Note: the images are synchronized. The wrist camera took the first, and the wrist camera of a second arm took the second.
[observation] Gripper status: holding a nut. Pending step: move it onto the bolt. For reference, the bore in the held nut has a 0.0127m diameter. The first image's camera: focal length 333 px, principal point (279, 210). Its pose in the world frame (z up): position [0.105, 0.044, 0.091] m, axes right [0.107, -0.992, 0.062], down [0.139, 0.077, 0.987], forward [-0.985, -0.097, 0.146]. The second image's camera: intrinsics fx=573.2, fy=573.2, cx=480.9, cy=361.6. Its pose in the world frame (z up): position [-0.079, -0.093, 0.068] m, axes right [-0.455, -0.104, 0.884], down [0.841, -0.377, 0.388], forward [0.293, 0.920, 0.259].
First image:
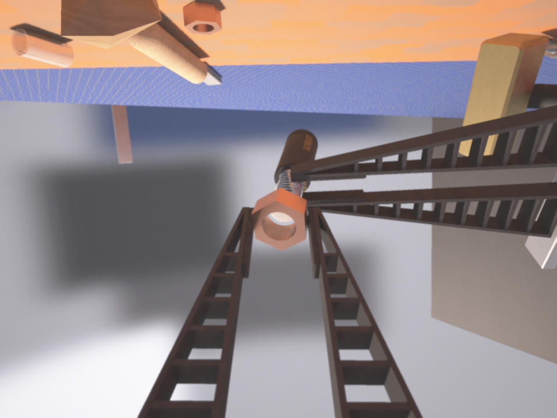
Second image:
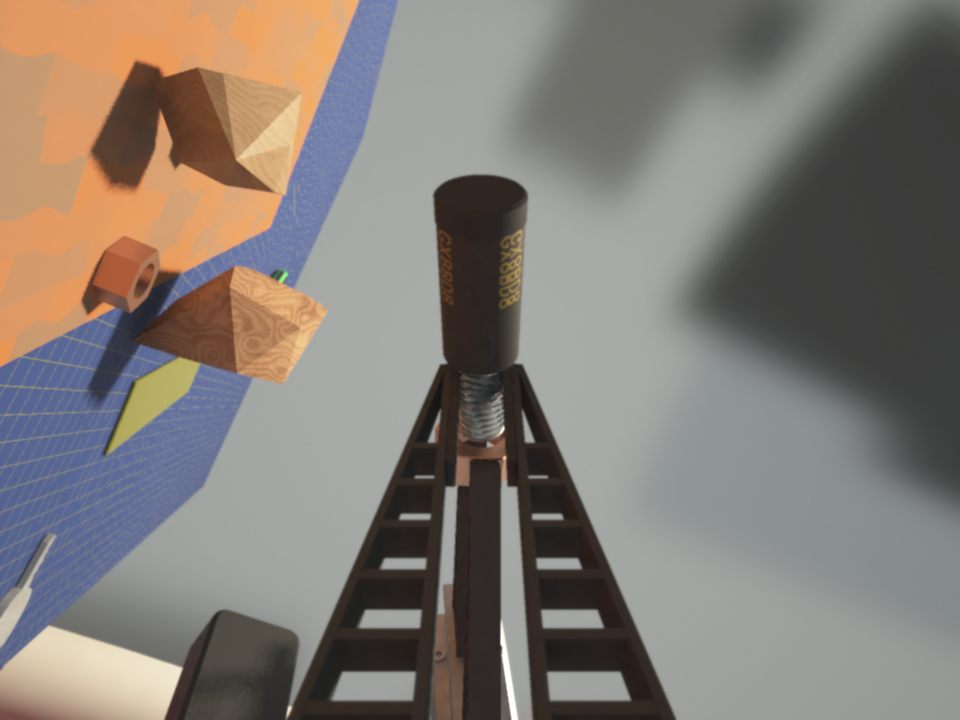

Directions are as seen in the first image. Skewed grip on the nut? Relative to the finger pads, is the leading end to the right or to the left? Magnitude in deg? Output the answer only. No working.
9° right
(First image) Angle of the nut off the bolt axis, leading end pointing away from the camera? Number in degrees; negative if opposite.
+5
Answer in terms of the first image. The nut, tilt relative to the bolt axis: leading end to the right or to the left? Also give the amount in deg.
0°
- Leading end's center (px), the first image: (283, 212)
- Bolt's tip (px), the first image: (283, 210)
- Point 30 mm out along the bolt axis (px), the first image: (268, 266)
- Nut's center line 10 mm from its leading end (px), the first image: (279, 226)
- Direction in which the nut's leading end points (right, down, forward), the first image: [0.16, -0.53, 0.84]
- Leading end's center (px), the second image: (480, 428)
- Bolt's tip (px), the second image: (480, 425)
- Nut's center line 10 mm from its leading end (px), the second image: (477, 456)
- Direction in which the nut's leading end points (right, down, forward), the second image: [0.09, -0.78, -0.61]
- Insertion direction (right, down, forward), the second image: [0.00, -0.77, -0.64]
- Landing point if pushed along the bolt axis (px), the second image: (480, 425)
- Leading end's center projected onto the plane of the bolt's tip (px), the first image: (283, 210)
